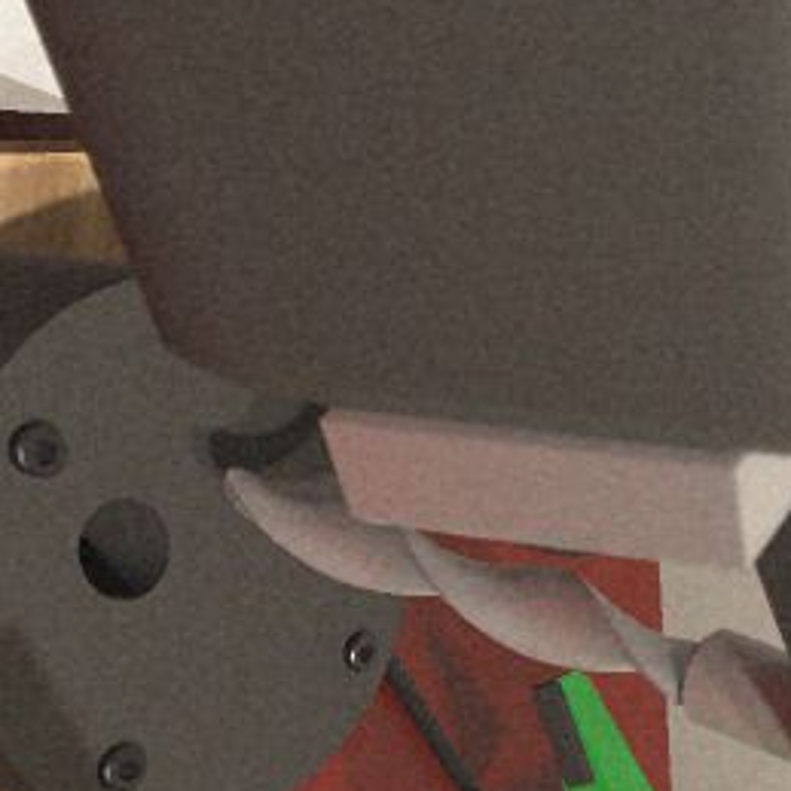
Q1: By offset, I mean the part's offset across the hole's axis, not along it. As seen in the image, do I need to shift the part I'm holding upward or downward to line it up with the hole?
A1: downward
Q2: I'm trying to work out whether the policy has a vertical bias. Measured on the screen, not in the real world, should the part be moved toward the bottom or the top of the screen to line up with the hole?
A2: Bottom
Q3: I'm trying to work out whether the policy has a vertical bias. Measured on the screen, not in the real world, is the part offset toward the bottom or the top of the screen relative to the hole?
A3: Top
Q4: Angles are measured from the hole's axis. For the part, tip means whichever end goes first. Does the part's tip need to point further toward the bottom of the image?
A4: Yes
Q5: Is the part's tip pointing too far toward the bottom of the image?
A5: No
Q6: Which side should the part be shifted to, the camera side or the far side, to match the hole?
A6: The camera side, 8.7 mm.
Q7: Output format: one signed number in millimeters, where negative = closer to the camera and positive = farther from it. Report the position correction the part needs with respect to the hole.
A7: -8.7
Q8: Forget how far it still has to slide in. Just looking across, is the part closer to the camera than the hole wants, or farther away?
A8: farther away
